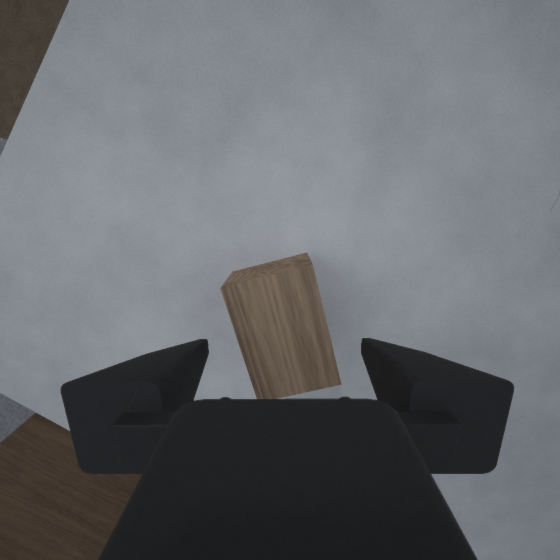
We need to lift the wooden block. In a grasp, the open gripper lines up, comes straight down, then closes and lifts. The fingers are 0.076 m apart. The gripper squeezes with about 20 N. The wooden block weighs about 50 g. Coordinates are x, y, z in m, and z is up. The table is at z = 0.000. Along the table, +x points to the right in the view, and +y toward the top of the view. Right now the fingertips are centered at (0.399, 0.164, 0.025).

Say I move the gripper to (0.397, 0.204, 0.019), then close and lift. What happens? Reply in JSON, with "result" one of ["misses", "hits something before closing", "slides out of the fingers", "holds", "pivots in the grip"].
{"result": "slides out of the fingers"}

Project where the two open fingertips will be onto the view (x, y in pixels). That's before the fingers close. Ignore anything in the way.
(201, 265) and (359, 263)

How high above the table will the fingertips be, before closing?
0.019 m
